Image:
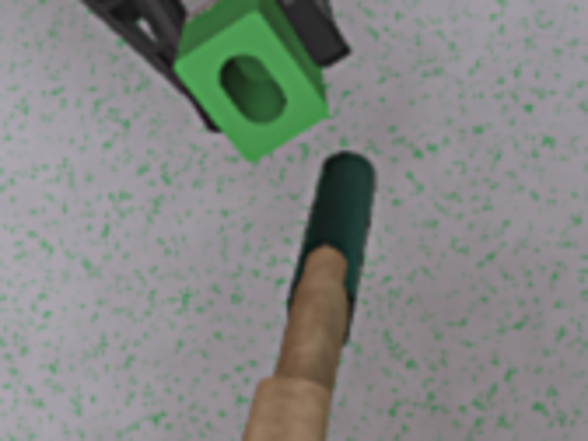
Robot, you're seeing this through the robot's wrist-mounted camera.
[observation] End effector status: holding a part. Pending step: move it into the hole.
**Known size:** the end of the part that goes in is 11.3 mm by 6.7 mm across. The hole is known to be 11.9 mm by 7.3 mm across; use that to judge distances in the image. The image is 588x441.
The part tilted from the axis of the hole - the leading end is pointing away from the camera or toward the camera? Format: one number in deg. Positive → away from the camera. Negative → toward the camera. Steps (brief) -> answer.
Leading end at [347, 187]
30 mm back along its center line: [304, 381]
If it were straight, that would be at [371, 336]
The difference has a component of 49.2 px away from the camera
At about 8.46 px/mm, that's 49.2 / 8.46 = 5.8 mm
Its back end leans asin(5.8 / 30) = 11° that way, so its leading end points toward the camera
Answer: -11
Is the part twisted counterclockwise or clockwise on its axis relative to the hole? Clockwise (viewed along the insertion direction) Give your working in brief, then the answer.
Across its leading end, its midline runs from [320, 183] to [374, 191]
Matched to the hole, that would run from [325, 196] to [370, 177]
So it's rolled about 37° clockwise
Answer: clockwise
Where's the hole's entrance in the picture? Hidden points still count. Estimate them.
[252, 89]
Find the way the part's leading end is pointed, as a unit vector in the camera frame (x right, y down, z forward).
[0.26, -0.70, 0.67]
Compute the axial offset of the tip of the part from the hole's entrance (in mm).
30.6 mm
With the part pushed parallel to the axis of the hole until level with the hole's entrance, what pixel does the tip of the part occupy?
[331, 92]
